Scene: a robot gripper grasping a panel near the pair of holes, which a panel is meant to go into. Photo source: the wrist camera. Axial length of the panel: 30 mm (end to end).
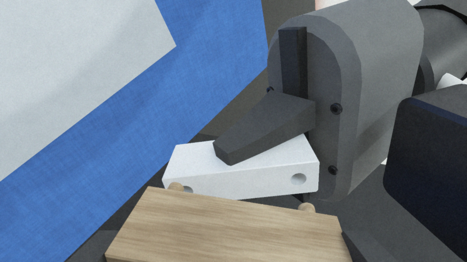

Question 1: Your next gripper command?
Tilt the panel's tail end 7° right, pivoting on its leading end. Twist it 13° counterclockwise, as seen from its tail end. Shift the panel 4.5 mm away from the camera. Then push it straight in.
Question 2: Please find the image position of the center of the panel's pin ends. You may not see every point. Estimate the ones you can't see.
(240, 196)
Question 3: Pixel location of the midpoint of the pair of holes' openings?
(241, 185)
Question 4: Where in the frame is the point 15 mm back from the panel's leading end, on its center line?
(235, 234)
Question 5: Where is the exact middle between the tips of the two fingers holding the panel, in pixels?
(232, 244)
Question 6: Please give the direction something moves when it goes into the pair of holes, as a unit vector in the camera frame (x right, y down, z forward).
[0.00, -0.49, 0.87]
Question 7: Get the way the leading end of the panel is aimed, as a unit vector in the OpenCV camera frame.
[0.12, -0.49, 0.87]
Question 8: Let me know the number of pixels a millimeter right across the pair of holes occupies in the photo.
2.5
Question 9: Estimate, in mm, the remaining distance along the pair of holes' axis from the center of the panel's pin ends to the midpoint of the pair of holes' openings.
10.4 mm
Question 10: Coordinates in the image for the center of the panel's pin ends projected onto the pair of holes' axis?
(241, 205)
